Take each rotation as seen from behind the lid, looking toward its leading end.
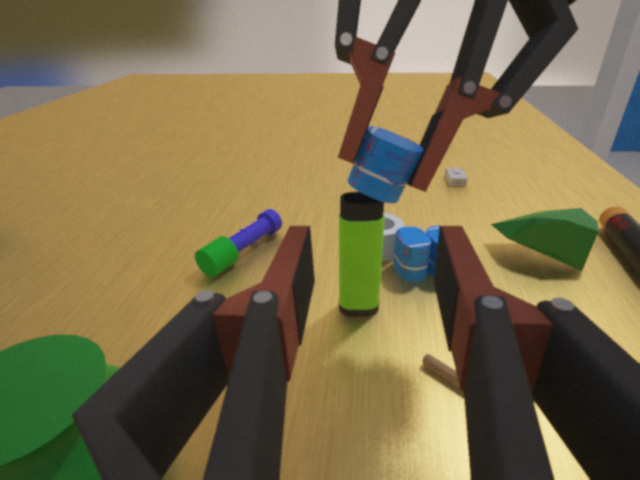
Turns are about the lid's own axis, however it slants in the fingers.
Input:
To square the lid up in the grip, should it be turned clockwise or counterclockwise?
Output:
counterclockwise
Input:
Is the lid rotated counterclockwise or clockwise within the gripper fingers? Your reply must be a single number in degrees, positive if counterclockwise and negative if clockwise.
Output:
-7
